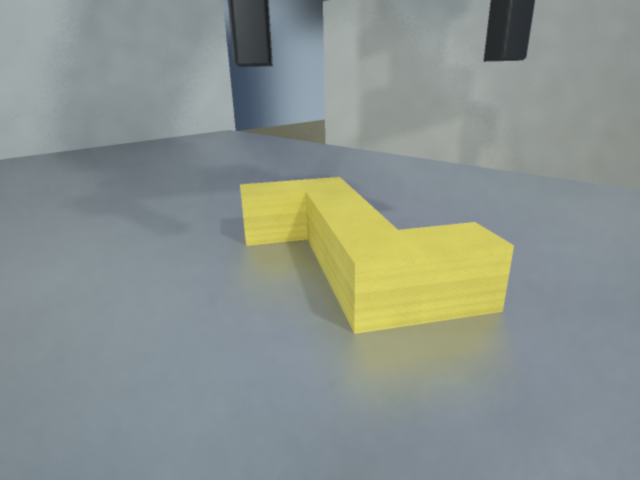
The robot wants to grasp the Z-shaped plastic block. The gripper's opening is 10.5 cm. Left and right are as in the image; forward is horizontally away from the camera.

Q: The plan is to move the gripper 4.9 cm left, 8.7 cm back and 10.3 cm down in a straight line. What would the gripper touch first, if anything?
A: The Z-shaped plastic block
